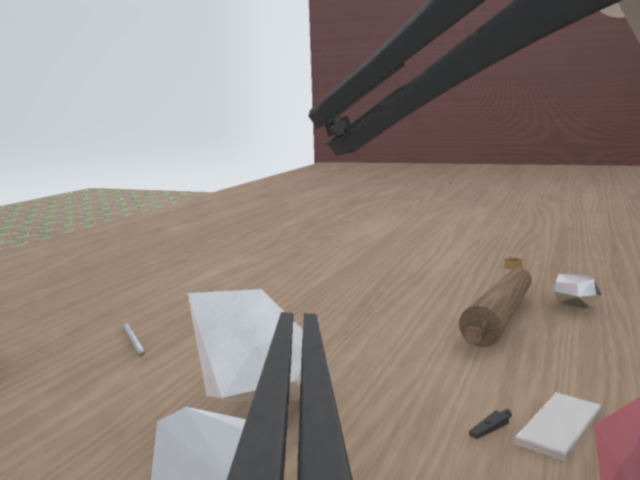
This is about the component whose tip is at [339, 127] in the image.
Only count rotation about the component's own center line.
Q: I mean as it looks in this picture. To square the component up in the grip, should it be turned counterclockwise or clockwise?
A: counterclockwise
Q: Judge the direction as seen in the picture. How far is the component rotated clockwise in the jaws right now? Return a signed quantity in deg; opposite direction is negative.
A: +17
